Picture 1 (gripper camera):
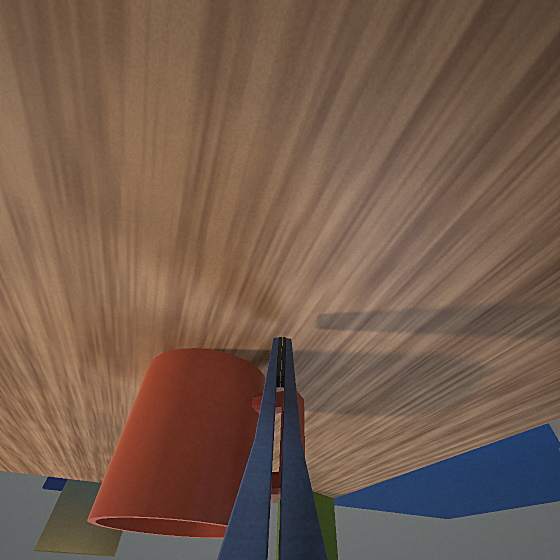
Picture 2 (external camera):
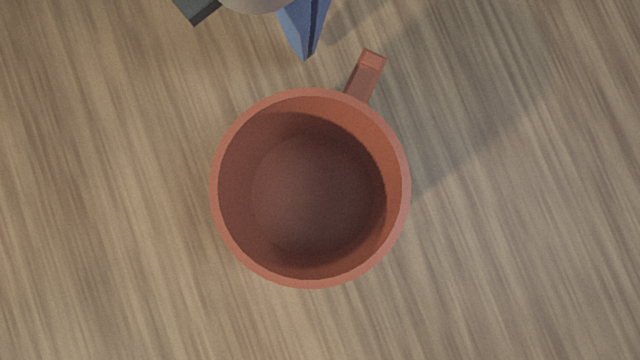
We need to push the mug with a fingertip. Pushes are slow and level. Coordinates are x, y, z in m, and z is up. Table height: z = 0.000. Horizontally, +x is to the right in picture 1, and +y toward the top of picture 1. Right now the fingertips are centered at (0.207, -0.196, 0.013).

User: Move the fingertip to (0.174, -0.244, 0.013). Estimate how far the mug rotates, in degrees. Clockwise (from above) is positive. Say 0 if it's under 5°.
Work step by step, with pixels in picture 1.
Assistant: The push goes from (282, 343) to (228, 385).
In picture 1, it goes mostly left.
The center of mass is at (204, 430). Projected to the push's height, it's at (211, 398).
The push's line passes through the center of mass.
Pushing left, through the center of mass, slides it with almost no turn.
Answer: 0
